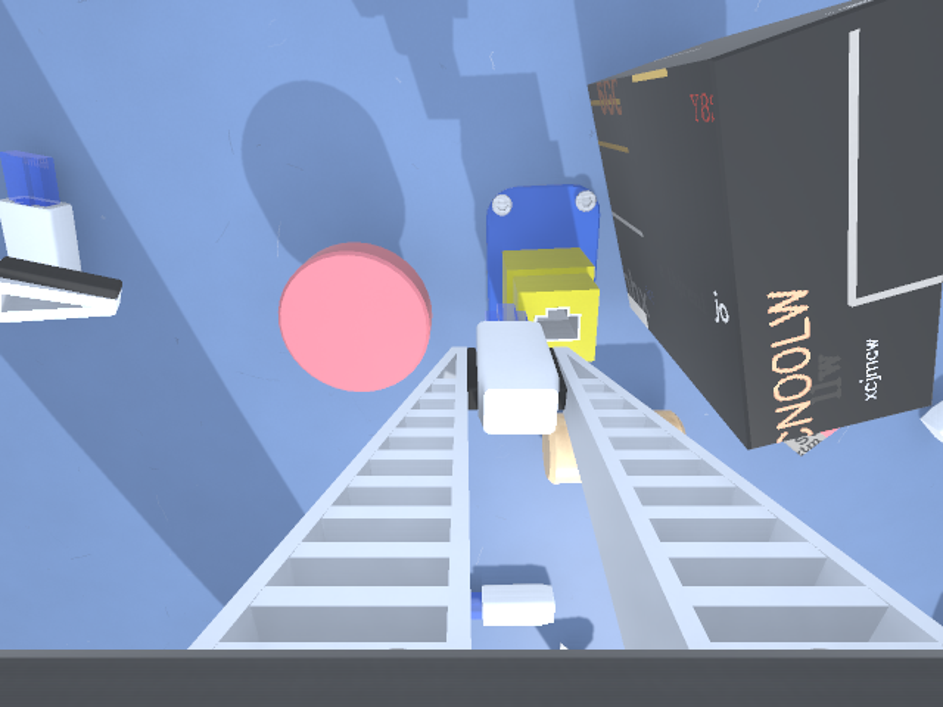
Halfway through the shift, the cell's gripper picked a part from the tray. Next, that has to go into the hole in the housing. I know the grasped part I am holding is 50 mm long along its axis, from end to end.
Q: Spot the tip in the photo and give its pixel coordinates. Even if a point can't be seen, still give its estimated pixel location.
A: (504, 321)
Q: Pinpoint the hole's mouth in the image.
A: (557, 328)
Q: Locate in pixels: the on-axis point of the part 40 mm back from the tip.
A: (516, 388)
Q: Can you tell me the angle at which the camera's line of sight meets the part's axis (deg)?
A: 21.9°
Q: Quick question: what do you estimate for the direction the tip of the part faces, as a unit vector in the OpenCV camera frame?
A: [0.01, -0.44, 0.90]
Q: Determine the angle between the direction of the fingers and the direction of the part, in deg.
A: 1.6°
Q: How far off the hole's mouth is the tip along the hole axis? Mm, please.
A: 0 mm
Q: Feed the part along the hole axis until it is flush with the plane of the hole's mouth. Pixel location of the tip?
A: (504, 321)
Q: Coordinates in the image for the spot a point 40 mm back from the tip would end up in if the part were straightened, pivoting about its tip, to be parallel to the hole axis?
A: (516, 388)
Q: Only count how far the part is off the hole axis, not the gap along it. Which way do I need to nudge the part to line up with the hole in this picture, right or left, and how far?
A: Right, 14 mm
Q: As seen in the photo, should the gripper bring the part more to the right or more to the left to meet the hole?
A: It should bring it more to the right.
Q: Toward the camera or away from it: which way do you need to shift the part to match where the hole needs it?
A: Away
